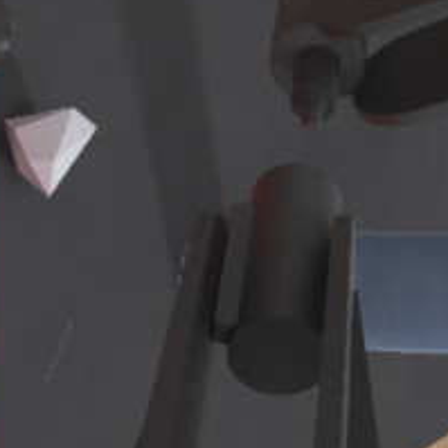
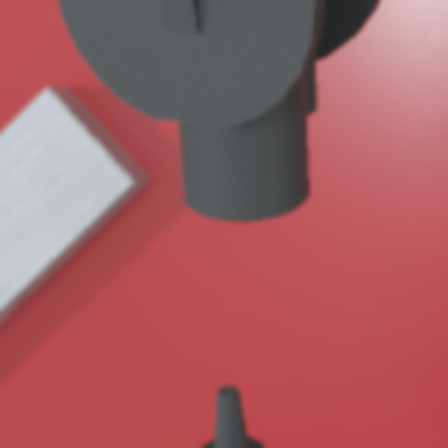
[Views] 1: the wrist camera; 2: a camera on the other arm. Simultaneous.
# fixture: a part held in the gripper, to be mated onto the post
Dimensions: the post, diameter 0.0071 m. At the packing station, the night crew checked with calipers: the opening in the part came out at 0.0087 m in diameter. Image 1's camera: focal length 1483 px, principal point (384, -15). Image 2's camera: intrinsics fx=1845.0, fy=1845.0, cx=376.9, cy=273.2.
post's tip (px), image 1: (310, 129)
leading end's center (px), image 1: (296, 198)
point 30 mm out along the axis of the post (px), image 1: (294, 271)
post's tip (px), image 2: (228, 390)
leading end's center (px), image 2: (247, 197)
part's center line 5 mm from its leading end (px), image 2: (244, 144)
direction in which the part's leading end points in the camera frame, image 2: [0.02, 0.90, 0.44]
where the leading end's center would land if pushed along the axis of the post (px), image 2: (258, 393)
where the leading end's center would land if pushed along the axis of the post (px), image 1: (306, 111)

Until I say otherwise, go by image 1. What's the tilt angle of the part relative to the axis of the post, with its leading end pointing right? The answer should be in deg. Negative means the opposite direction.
0

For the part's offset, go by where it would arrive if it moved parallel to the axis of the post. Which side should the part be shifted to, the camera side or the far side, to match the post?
The far side, 2.9 mm.

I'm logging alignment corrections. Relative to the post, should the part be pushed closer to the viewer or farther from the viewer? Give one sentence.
It should be pushed farther from the viewer.

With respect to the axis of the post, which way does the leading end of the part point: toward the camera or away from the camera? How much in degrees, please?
0°

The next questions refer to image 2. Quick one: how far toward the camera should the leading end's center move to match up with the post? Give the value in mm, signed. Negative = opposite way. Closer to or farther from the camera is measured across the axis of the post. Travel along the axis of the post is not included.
-1.0

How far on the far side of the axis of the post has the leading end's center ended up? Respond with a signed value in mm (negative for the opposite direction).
-1.0
